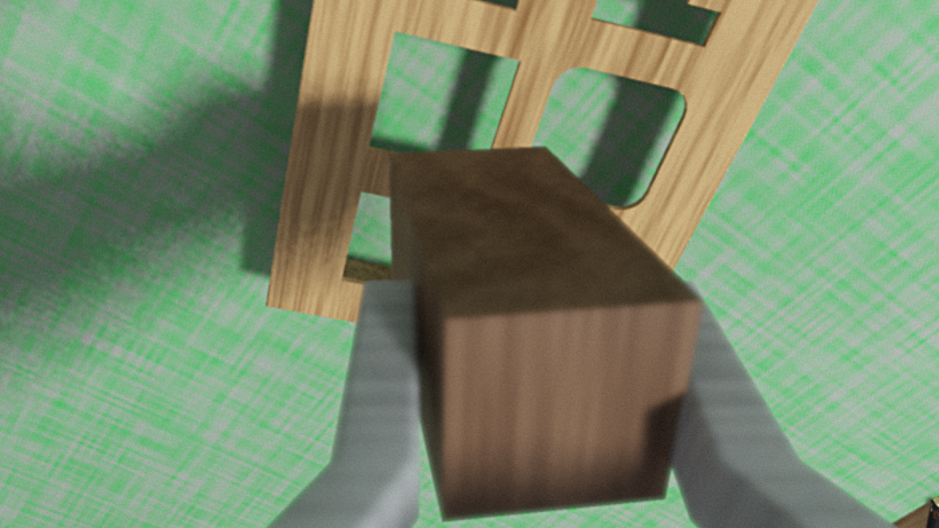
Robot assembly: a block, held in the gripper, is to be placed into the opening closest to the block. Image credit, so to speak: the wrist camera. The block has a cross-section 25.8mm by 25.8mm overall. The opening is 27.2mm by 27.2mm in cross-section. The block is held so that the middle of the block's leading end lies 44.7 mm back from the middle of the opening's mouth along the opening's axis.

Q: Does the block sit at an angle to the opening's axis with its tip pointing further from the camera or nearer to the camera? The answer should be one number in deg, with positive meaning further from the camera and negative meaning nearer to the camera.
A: 7

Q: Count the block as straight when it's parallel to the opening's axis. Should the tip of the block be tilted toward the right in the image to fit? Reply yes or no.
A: yes

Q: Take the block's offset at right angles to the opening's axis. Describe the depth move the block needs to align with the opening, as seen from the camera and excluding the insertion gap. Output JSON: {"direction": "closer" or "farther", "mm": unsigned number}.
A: {"direction": "closer", "mm": 3.1}

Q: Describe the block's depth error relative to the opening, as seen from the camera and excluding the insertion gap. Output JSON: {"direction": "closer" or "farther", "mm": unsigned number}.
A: {"direction": "farther", "mm": 3.1}

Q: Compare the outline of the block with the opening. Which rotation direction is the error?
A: Counterclockwise

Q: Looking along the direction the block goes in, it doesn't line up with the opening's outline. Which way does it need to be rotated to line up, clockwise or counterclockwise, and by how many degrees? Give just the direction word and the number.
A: clockwise 13
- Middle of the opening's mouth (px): [442, 106]
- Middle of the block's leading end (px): [466, 223]
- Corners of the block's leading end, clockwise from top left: [388, 153], [545, 145], [534, 285], [392, 295]
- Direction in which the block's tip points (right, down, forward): [-0.12, -0.44, 0.89]
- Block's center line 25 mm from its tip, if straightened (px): [478, 314]
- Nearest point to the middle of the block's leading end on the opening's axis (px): [452, 208]
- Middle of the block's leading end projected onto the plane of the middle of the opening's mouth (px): [452, 119]
